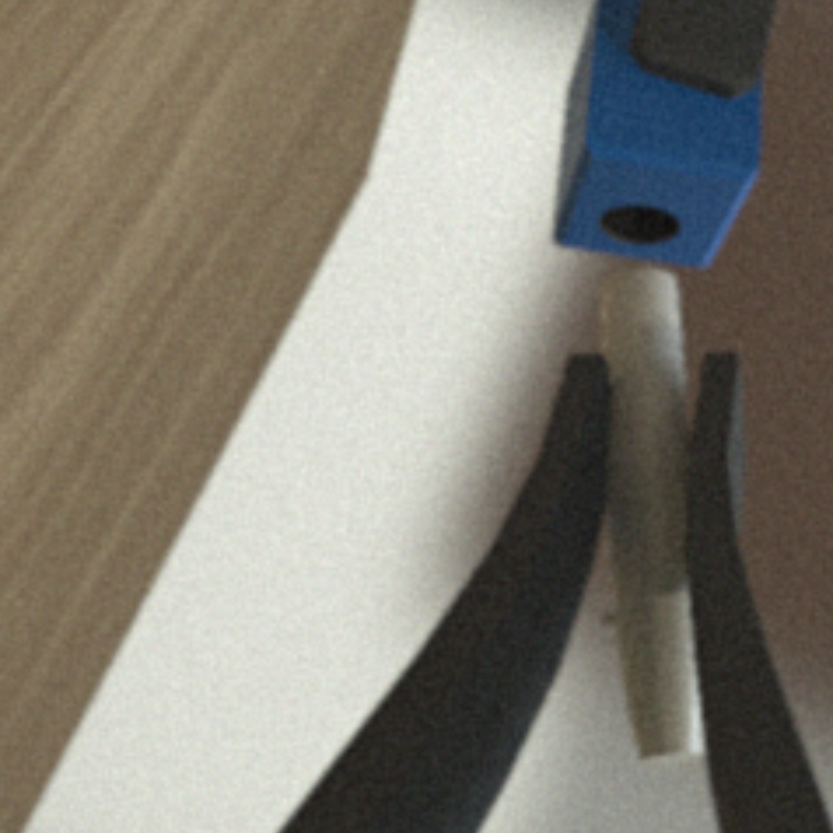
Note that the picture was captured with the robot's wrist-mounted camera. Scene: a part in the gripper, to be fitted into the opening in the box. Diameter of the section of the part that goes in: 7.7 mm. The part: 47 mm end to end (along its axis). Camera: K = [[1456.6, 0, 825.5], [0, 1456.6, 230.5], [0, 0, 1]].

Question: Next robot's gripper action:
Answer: Tilt the part's tail end 7° left, pivoting on its tip. Move the part 3.3 mm farther from the camera. Then guide it straight in.
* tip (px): (638, 283)
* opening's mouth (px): (639, 225)
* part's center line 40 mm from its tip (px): (666, 679)
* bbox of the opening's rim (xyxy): [601, 206, 678, 243]
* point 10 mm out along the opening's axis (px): (634, 308)
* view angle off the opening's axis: 61°
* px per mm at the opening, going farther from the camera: 4.5
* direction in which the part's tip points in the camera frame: [-0.12, -0.89, 0.44]
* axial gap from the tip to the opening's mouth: 8.7 mm
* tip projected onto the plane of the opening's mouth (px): (643, 210)
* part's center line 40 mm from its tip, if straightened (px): (611, 678)
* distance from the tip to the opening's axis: 3.3 mm
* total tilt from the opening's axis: 7°
